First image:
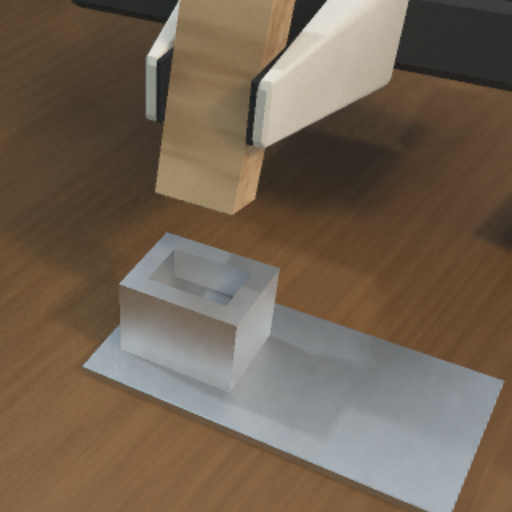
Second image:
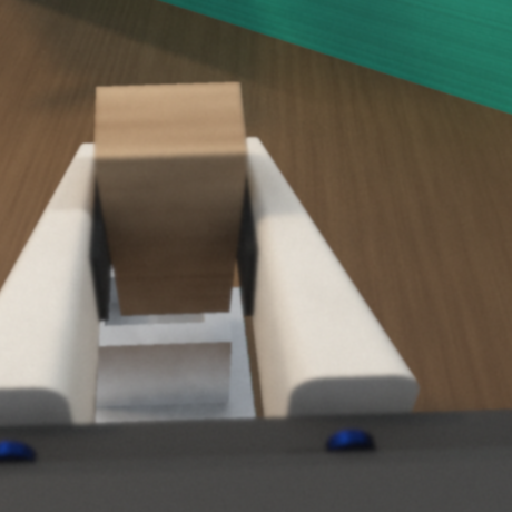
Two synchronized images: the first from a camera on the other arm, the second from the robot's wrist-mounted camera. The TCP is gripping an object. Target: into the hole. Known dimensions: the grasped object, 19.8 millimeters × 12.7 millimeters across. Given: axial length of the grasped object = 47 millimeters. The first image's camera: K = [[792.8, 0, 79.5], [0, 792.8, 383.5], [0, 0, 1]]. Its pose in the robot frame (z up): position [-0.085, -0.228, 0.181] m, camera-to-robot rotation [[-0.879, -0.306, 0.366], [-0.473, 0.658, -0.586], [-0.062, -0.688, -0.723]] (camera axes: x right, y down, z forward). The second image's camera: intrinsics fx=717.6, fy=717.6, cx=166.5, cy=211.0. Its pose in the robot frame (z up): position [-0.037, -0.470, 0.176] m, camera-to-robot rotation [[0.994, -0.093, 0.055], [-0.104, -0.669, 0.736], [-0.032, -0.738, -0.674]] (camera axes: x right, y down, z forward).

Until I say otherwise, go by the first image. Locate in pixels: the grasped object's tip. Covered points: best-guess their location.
(204, 196)

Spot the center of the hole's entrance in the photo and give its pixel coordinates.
(199, 276)

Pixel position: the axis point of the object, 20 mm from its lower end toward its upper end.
(219, 110)

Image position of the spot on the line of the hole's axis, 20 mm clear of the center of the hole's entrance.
(203, 205)

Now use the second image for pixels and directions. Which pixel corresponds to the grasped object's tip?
(174, 284)

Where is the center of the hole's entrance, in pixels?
(154, 298)

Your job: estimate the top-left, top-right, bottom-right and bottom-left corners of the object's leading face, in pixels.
(121, 256), (224, 253), (229, 313), (121, 316)

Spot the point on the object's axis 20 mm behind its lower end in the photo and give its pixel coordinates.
(172, 227)

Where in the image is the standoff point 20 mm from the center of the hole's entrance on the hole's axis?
(149, 231)

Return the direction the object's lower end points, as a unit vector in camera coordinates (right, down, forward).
[0.02, 0.55, 0.83]

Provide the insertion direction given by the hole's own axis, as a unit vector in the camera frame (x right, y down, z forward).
[0.03, 0.74, 0.67]

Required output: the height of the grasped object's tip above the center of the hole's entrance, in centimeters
1.5

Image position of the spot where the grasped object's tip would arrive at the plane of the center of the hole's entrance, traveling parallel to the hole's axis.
(176, 334)

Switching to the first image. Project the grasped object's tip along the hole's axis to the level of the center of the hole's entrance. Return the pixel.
(201, 249)

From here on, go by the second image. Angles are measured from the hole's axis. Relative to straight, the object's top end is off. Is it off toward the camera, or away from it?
toward

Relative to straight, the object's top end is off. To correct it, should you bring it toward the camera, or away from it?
away

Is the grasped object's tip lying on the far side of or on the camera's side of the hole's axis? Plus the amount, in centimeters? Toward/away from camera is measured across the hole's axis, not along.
1.0 cm to the camera's side

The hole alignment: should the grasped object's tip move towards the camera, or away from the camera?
Away

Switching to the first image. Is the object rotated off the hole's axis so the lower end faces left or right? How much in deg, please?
6° left

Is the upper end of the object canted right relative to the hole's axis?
Yes
